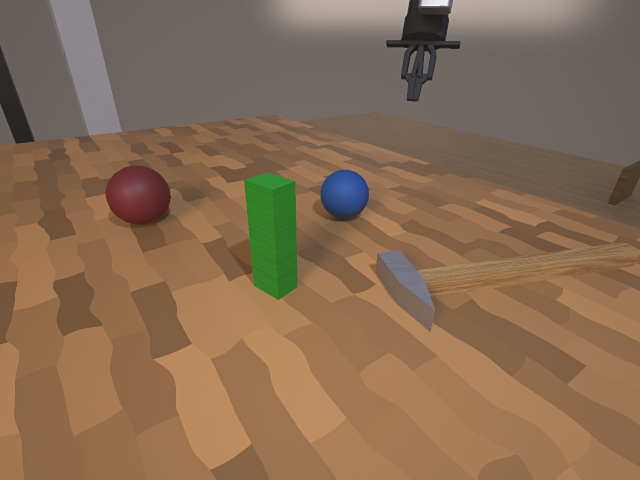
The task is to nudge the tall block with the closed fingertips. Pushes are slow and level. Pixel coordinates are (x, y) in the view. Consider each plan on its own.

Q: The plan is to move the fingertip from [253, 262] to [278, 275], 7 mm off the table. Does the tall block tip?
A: No

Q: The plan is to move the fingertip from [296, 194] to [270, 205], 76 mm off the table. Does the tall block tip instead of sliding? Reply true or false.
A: true

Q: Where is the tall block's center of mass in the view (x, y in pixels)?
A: [272, 237]

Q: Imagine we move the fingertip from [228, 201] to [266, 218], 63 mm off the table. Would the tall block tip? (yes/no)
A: yes

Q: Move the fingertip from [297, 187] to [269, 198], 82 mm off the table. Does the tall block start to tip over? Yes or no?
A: Yes
